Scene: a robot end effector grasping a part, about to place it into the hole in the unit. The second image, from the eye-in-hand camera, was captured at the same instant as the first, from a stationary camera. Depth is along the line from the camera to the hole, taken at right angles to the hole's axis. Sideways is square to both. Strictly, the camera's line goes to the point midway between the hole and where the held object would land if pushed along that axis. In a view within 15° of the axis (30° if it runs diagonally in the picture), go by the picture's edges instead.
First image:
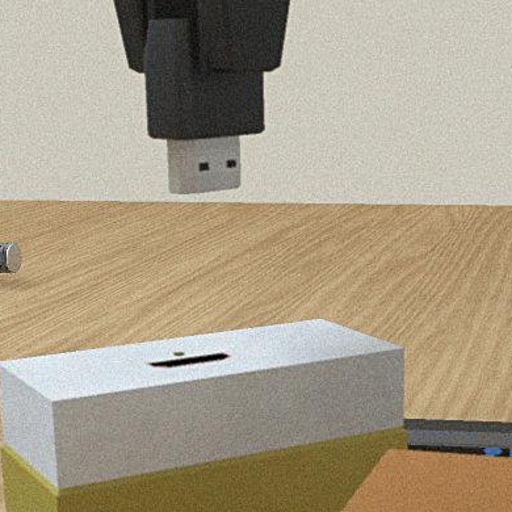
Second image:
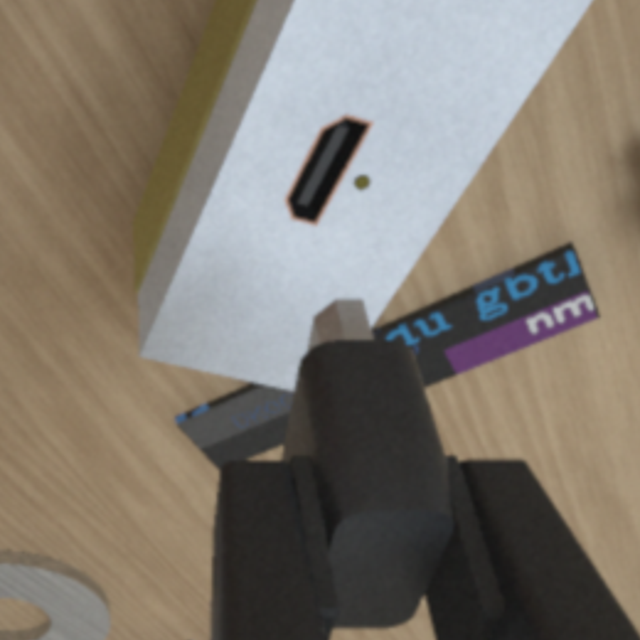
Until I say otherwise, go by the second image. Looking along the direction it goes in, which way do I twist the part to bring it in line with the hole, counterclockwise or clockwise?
Twist it 17° clockwise.

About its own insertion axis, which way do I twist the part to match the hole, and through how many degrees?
Clockwise, through 17 degrees.

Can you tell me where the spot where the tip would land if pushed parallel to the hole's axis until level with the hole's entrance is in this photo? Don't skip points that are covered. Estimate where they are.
(292, 189)

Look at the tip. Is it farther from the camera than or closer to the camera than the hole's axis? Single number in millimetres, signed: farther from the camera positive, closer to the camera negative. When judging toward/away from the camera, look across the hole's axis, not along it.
1.4

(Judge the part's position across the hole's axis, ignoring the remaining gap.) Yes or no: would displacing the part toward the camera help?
Yes

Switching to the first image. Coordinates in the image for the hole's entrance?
(191, 360)

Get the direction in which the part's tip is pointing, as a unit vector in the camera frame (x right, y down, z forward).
[0.02, 0.96, 0.27]

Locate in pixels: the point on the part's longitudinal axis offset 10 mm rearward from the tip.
(207, 129)

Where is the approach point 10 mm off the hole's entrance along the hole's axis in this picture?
(189, 304)

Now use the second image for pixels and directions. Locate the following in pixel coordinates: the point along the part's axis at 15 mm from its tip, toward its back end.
(352, 460)

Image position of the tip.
(328, 350)

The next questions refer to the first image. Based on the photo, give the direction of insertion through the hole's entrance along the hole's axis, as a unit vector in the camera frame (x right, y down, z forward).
[0.02, 0.96, 0.27]

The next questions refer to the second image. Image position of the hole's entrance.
(323, 170)

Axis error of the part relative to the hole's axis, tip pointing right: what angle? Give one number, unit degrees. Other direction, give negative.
0

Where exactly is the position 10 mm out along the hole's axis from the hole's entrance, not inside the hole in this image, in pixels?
(335, 218)

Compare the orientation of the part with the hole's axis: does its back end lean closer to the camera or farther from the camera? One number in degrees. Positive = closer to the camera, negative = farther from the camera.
0

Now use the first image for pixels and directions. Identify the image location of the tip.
(209, 190)

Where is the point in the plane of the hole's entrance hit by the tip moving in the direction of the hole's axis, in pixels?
(215, 361)
